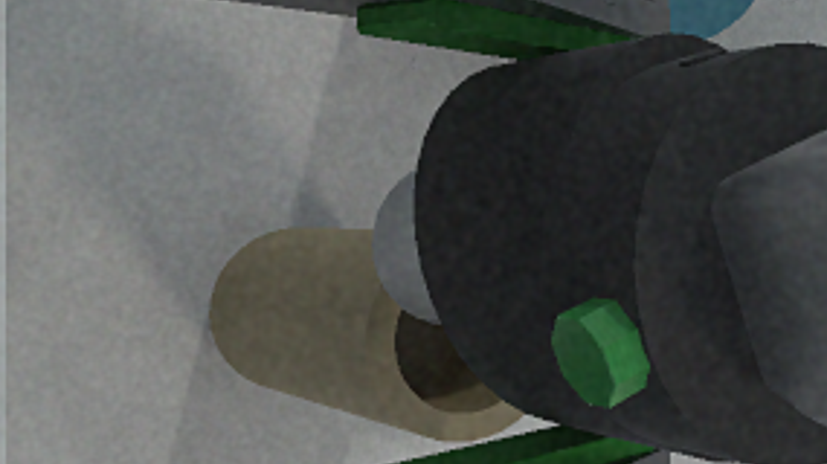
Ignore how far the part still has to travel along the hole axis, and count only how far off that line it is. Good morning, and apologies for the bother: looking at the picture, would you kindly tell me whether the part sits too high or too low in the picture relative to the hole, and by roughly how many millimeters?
Too high, by 9.0 mm
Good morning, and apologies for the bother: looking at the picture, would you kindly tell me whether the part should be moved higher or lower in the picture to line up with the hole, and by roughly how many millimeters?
Lower, by 9.0 mm
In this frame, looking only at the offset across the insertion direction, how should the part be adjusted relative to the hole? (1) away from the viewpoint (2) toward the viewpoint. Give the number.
1
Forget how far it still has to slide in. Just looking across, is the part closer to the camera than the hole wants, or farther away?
closer
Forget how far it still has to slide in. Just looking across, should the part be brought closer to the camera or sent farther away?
farther away
